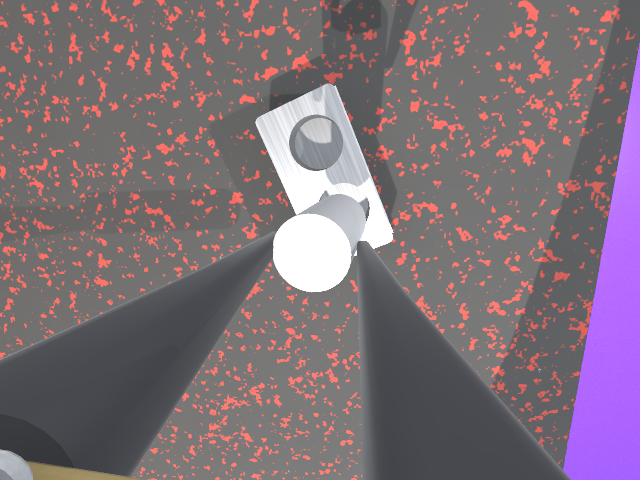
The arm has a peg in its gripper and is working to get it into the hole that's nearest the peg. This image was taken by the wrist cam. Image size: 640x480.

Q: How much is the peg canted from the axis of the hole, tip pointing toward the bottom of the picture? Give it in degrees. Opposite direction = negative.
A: 1
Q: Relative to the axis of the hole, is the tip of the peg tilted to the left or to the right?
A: right
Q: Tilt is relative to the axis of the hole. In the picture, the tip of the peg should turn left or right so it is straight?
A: left
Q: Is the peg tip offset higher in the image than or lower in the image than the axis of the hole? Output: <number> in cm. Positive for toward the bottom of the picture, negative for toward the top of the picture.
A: 0.06
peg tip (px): (338, 221)
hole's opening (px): (343, 209)
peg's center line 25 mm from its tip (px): (330, 230)
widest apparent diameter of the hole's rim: 52 px
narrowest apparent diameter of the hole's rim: 51 px
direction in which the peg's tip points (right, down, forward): [0.21, -0.23, 0.95]
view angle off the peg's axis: 14 deg
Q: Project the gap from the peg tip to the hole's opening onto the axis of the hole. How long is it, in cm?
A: Unclear when looking along the axis: probably 2.40 to 4.70 cm. A side view would help.
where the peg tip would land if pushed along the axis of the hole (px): (340, 210)
